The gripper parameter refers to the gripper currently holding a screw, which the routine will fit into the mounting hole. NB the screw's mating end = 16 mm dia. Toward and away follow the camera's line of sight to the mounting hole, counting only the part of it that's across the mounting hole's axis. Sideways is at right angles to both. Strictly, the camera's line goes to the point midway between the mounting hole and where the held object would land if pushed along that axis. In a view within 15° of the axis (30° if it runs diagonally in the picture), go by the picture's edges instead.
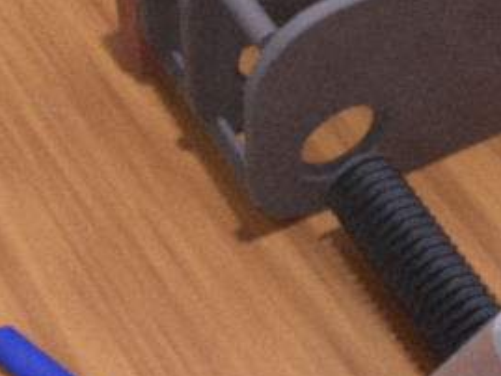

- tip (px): [355, 178]
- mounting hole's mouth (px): [343, 143]
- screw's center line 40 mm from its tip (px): [466, 329]
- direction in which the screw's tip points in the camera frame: [-0.42, -0.72, 0.56]
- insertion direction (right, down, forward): [-0.42, -0.72, 0.56]
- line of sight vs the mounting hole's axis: 59 degrees
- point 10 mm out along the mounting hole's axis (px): [369, 178]
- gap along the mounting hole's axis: 5 mm
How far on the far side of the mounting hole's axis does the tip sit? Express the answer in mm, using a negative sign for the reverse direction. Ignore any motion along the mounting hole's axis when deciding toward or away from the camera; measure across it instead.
5
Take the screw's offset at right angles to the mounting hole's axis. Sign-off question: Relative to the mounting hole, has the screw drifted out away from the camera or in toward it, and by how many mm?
Out away from the camera, 5 mm
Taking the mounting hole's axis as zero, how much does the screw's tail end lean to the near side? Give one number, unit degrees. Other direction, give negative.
0
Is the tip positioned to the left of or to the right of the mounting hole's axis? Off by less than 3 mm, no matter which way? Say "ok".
ok
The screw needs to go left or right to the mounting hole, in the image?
Right
